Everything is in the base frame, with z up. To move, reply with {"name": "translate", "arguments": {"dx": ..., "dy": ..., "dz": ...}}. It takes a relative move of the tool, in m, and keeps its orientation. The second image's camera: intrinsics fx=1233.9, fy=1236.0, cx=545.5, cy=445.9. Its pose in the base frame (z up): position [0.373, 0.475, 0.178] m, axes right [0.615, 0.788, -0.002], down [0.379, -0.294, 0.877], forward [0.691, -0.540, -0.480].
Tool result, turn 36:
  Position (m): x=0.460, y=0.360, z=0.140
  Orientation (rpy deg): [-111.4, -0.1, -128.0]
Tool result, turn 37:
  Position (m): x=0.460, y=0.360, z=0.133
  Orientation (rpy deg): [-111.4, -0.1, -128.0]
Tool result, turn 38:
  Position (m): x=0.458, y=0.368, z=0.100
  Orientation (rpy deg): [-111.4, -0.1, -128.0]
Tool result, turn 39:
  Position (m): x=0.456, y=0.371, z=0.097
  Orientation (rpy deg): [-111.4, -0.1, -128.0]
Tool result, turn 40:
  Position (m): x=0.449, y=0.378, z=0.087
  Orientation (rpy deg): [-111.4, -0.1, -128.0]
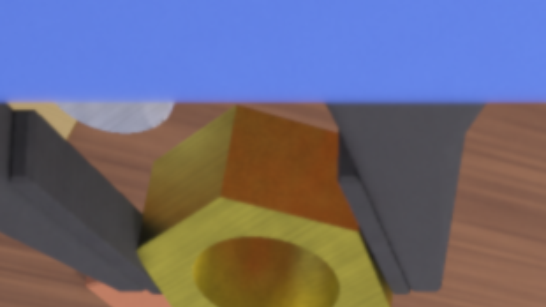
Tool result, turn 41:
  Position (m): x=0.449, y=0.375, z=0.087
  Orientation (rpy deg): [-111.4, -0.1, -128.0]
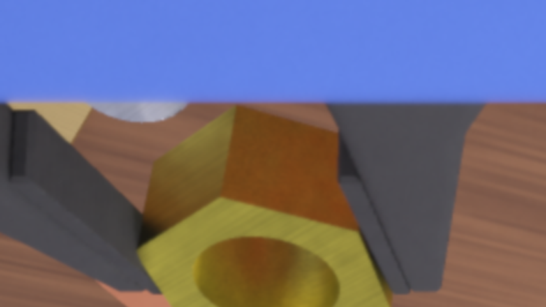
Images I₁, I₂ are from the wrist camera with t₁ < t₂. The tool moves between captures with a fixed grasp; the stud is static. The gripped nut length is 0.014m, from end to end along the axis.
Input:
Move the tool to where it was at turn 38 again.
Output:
{"name": "translate", "arguments": {"dx": 0.009, "dy": -0.007, "dz": 0.013}}
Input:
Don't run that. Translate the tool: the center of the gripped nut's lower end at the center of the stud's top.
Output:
{"name": "translate", "arguments": {"dx": -0.017, "dy": -0.010, "dz": -0.011}}
